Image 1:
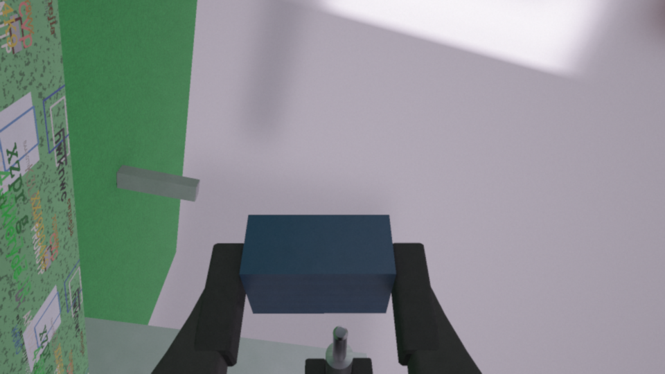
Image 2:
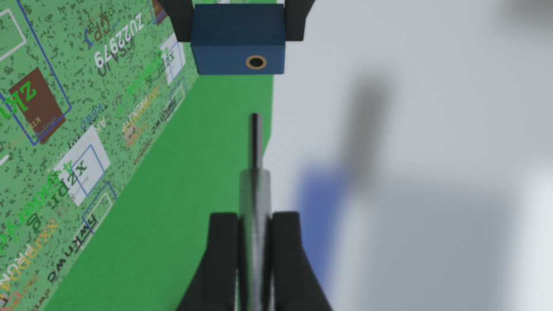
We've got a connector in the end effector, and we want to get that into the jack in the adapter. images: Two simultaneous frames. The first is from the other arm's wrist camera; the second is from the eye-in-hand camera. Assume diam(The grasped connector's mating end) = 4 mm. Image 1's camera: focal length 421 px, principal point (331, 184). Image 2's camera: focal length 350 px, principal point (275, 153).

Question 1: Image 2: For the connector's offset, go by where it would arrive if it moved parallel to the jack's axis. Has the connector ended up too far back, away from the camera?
No
